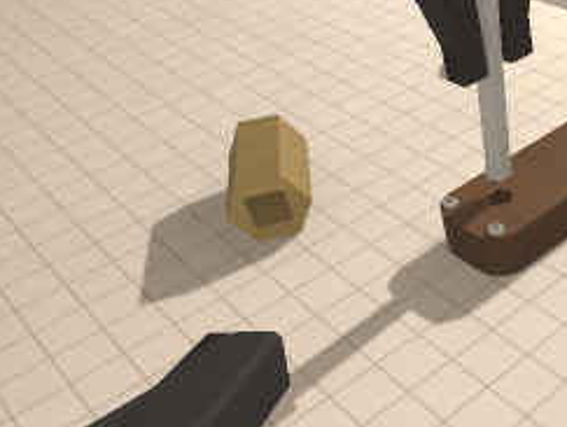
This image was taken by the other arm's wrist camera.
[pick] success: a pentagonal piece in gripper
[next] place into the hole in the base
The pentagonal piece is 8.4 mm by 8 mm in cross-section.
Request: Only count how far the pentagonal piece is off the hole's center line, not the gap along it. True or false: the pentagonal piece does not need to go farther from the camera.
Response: True
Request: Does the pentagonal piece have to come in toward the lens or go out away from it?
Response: in
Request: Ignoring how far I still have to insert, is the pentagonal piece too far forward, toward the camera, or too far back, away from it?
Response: It's too far back.
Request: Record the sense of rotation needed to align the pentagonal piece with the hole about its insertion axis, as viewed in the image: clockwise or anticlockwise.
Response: anticlockwise
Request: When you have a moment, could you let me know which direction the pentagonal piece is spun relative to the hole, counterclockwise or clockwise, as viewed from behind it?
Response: Clockwise
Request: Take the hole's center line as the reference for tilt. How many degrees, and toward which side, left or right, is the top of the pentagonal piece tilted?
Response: 2 degrees, right
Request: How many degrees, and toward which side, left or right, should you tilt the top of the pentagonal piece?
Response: 2 degrees, left
